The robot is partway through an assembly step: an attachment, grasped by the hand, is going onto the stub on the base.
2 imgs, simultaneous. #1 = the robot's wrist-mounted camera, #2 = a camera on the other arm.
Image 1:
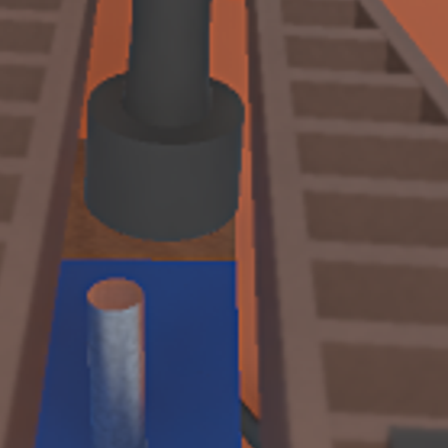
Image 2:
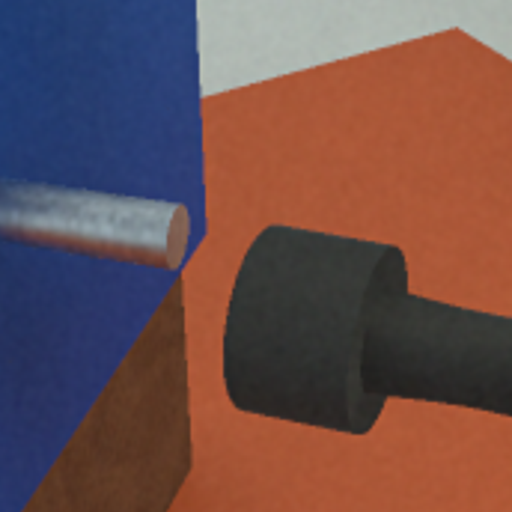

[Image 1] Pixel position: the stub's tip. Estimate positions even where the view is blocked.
(115, 294)
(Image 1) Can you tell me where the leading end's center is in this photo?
(161, 199)
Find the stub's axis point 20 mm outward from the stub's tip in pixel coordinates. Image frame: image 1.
(111, 131)
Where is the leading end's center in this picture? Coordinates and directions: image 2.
(257, 317)
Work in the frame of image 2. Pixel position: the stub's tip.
(177, 237)
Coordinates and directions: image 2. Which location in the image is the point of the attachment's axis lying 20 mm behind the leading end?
(466, 358)
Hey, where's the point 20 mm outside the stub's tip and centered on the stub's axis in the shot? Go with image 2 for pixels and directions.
(383, 269)
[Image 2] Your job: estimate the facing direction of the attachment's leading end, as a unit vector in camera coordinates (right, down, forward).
[-0.95, -0.19, 0.25]
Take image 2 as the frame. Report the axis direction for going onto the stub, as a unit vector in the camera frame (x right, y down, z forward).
[-0.97, -0.17, 0.20]
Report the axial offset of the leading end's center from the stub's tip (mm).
9.5 mm
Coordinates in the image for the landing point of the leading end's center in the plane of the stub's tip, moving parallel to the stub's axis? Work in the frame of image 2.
(160, 301)
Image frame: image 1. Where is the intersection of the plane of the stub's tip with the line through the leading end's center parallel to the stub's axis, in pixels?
(162, 274)
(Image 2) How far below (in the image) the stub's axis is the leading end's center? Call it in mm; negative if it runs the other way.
6.2
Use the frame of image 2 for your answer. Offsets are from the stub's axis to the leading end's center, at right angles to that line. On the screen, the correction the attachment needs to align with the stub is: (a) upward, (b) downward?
(a) upward
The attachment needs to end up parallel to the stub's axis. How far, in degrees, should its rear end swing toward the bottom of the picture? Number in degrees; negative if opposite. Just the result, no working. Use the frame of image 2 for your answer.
-2
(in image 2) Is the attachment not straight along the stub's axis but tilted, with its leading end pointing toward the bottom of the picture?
no
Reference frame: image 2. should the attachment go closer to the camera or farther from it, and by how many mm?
farther from the camera, 2.0 mm
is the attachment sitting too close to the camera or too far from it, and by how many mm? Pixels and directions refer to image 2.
too close to the camera, 2.0 mm
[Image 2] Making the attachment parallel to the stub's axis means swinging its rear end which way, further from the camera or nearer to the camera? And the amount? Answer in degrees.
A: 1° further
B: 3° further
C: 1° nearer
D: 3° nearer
B
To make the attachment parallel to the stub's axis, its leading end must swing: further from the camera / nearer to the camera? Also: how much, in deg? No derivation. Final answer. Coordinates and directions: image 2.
nearer, 3°
